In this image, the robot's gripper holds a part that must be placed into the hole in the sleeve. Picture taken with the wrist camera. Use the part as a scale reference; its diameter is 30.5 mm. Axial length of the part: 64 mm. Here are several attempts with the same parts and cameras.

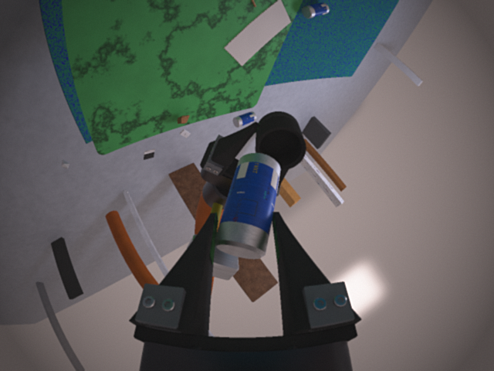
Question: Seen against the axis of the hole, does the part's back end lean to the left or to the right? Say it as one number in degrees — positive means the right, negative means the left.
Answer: -11
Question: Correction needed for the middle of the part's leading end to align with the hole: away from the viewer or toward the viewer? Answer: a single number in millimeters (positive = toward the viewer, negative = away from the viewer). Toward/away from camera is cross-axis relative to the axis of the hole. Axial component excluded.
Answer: +2.3
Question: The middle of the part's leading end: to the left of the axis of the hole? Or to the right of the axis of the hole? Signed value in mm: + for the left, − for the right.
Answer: +16.5

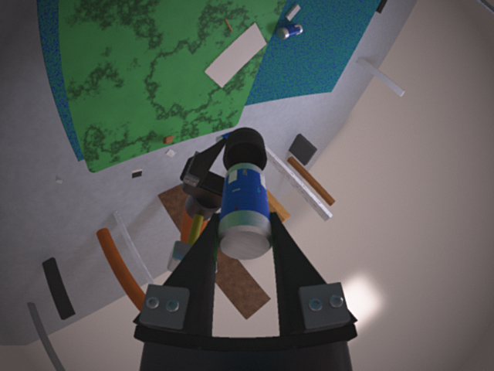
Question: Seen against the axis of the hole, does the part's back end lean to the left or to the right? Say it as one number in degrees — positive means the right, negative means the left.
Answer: 0
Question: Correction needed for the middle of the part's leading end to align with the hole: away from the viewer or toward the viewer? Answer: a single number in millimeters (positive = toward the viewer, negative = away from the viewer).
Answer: 0.0
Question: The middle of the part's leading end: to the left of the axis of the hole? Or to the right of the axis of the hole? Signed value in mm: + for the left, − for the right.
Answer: 0.0
